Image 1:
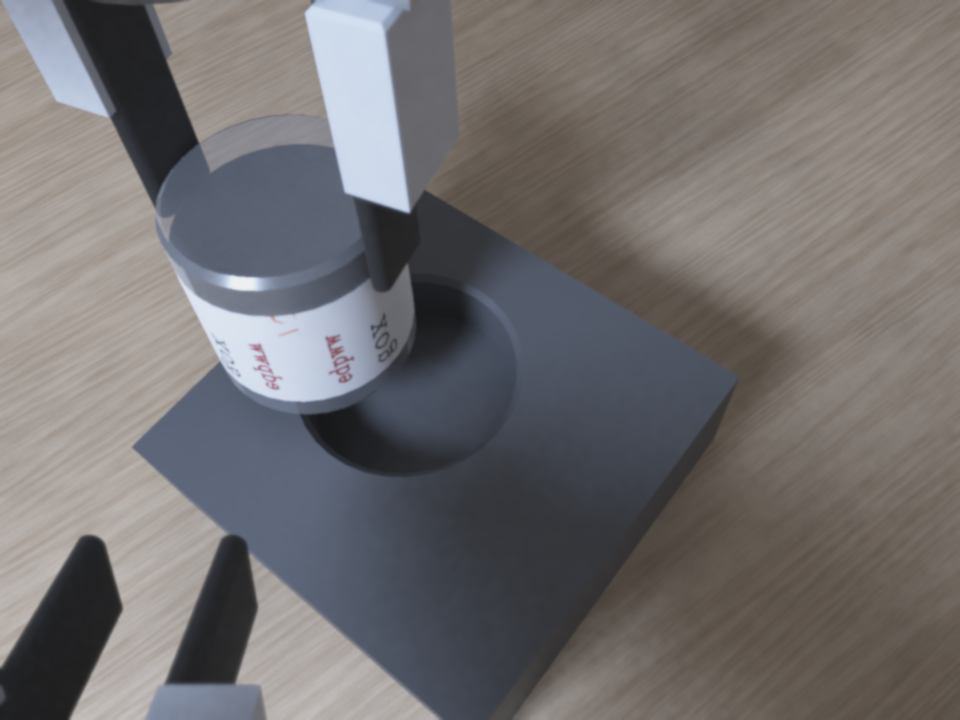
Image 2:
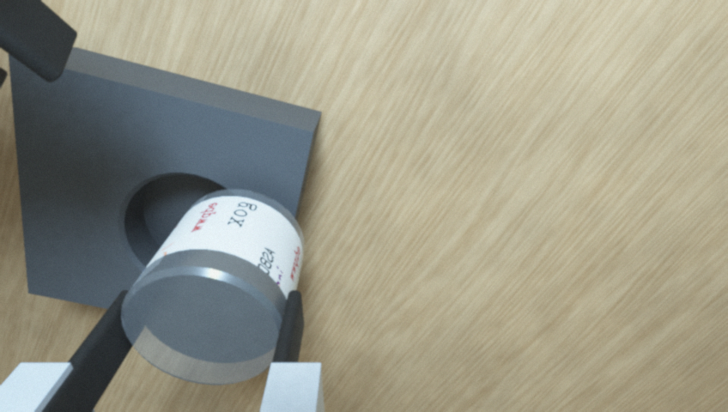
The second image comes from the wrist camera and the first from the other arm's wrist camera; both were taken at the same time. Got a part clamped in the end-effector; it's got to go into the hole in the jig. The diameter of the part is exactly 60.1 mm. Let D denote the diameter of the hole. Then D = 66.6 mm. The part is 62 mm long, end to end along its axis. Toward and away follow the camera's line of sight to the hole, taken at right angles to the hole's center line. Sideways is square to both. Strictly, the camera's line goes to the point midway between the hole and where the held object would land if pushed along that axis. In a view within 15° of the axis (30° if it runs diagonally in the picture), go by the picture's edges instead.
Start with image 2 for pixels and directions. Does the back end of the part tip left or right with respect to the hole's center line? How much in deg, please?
3° right
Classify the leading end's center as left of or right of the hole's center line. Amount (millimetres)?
23.4 mm right
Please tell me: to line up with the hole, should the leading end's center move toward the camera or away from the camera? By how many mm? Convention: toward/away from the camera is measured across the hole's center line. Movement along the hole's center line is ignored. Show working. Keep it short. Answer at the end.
Image 2: leading end at (244, 240), hole at (189, 237)
Image 1: leading end at (319, 332), hole at (407, 368)
Let g be the gap along the axis, d the offset away from image 2's camera, and s the offset to the right in image 2
s ≈ 23.4 mm
In image 2 it looks -13.2 mm out along the axis: 0.59 g + 0.81 d - 0.07 s = -13.2
In image 1 it looks -22.8 mm across the axis (right is positive): 0.97 d - 0.23 s = -22.8
Solving: g = 5.1 mm, d = -18.0 mm
Answer: 18.0 mm away
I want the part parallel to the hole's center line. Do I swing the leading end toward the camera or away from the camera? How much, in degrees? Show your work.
Leading end at (244, 240)
50 mm back along its center line: (212, 312)
If it were straight, that would be at (212, 303)
The difference has a component of 7.7 px away from the camera
At about 2.06 px/mm, that's 7.7 / 2.06 = 3.7 mm
Its back end leans asin(3.7 / 50) = 4° that way, so its leading end points toward the camera
Answer: 4° away
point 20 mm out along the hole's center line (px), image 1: (397, 335)
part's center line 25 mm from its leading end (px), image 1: (303, 282)
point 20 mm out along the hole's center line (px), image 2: (173, 258)
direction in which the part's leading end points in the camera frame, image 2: [0.00, -0.49, 0.87]
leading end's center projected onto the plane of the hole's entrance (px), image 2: (247, 236)
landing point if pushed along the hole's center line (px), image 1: (323, 340)
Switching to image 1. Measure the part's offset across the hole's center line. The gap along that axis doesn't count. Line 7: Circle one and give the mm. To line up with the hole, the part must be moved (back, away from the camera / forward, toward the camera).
Forward, toward the camera, 20.4 mm
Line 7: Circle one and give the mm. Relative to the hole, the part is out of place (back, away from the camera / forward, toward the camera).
Back, away from the camera, 20.4 mm
